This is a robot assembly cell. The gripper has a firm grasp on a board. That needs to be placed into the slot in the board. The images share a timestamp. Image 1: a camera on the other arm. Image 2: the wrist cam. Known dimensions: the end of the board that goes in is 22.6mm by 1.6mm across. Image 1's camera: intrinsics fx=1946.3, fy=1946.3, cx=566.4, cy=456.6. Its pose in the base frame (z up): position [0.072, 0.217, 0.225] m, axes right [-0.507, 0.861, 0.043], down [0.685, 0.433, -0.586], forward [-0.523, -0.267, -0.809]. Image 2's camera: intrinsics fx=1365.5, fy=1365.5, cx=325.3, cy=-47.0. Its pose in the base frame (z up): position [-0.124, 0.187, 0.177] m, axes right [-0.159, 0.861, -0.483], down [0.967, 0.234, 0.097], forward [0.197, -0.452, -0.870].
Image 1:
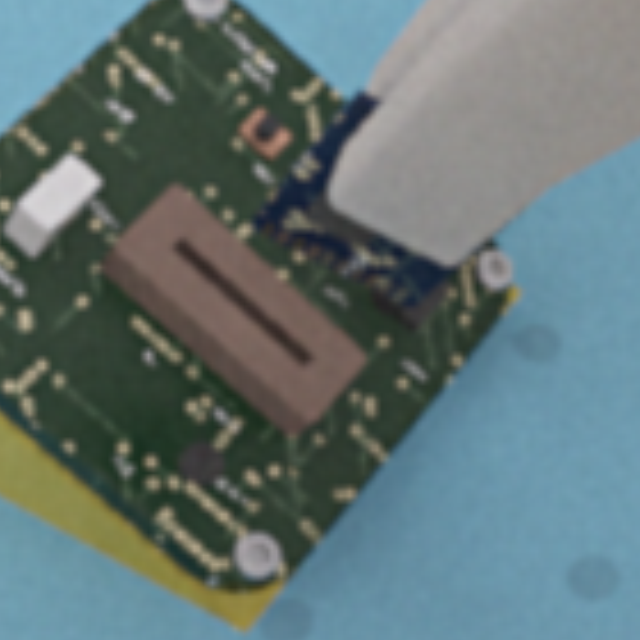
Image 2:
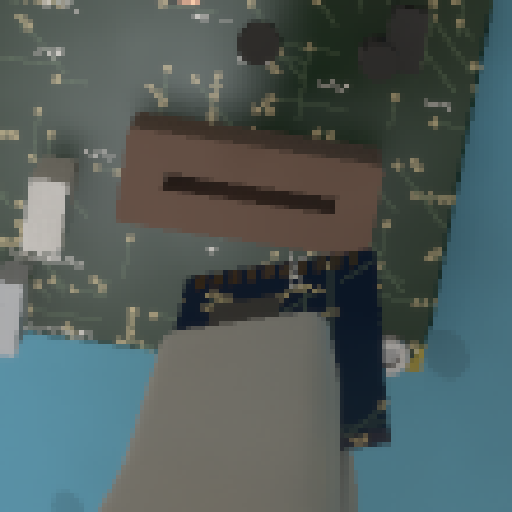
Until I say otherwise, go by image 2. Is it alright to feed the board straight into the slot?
No. Tilt the board's back end 2° toward the camera, pivoting on its tip. Turn it 19° clockwise, as seen from its back end. Shift the board 0.5 cm left. Then push it straight in.
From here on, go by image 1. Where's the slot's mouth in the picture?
(244, 303)
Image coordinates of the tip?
(333, 264)
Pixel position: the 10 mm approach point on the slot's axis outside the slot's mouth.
(269, 275)
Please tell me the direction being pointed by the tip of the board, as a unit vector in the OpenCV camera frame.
[-0.44, 0.27, 0.86]
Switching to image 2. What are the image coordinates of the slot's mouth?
(249, 194)
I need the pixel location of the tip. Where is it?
(281, 267)
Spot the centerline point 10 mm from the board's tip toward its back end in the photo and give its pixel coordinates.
(278, 309)
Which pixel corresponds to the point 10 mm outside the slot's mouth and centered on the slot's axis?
(245, 223)
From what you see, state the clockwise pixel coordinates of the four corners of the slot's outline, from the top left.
(163, 172), (336, 199), (333, 215), (161, 189)
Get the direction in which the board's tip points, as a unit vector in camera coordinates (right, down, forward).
[0.00, -0.24, 0.97]
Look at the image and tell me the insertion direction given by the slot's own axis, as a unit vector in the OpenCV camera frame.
[0.00, -0.20, 0.98]
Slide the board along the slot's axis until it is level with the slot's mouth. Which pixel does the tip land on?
(285, 197)
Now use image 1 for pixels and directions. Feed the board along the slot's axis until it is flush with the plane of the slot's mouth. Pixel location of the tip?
(273, 327)
